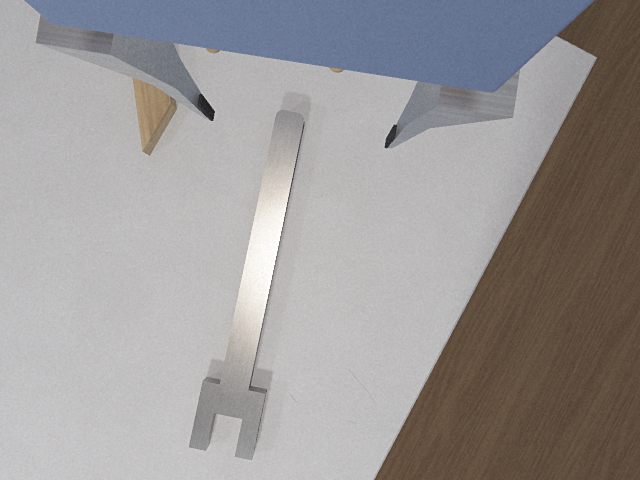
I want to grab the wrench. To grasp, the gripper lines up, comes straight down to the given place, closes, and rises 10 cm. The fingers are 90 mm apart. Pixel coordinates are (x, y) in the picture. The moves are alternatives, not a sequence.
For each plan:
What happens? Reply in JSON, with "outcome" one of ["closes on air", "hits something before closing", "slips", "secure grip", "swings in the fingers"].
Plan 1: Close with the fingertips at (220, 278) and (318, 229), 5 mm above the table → {"outcome": "swings in the fingers"}
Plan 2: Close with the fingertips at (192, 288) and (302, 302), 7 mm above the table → {"outcome": "secure grip"}
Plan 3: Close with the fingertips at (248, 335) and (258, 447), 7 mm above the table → {"outcome": "hits something before closing"}
